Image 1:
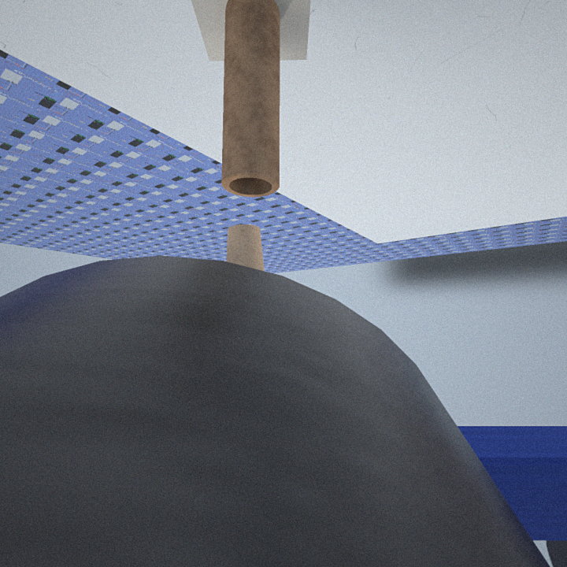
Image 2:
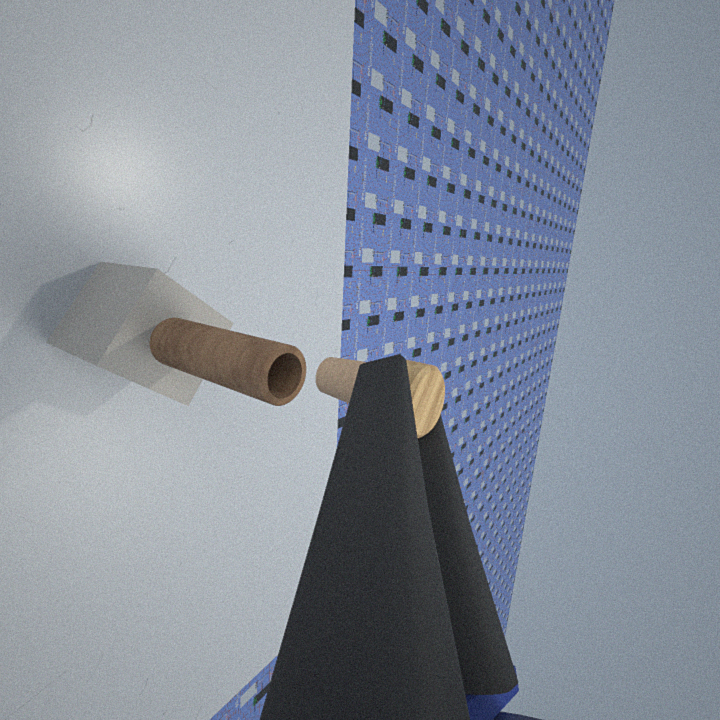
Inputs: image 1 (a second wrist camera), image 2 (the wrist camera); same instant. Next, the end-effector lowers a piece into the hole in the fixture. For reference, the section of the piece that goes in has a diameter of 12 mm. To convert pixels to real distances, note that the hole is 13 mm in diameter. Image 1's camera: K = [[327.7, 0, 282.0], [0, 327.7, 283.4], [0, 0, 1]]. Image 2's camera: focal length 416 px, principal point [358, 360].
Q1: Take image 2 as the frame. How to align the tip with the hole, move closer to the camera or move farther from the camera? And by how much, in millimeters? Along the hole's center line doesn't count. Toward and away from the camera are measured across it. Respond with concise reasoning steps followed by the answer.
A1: Image 2: tip at [328, 375], hole at [285, 375]
Image 1: tip at [244, 229], hole at [250, 186]
Let g be the gap along the axis, d the offset away from image 2's camera, and s the offset downward in image 2
s ≈ -3.5 mm
In image 2 it looks 10.8 mm out along the axis: 0.72 g + 0.7 d + 0.01 s = 10.8
In image 1 it looks -1.9 mm across the axis (right is positive): -0.94 d - 0.34 s = -1.9
Solving: g = 11.9 mm, d = 3.3 mm
Answer: 3.3 mm closer
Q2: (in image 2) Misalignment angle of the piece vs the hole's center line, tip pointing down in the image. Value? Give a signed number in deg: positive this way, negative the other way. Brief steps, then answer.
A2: Tip at [328, 375]
30 mm back along its center line: [425, 401]
If it were straight, that would be at [428, 402]
The difference has a component of 0.2 px up in the image
At about 4.43 px/mm, that's 0.2 / 4.43 = 0.0 mm
Its tail end leans asin(0.0 / 30) = 0° that way
Answer: 0
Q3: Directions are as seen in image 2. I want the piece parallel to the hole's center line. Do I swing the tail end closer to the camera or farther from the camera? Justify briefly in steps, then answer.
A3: If it were straight, the piece would be seen about 51° from end-on
It's seen about 49° from end-on
Its tail end leans 51 - 49 = 2° closer to the camera, so its tip points farther from the camera
Answer: Farther
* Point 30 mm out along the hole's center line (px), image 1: [249, 285]
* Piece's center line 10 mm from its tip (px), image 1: [244, 260]
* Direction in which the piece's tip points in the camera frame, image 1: [-0.04, -0.99, 0.12]
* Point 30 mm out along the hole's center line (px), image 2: [373, 402]
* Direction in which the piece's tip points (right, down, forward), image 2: [-0.77, -0.18, 0.61]
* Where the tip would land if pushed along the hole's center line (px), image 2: [296, 366]
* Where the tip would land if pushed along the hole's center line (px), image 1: [244, 192]
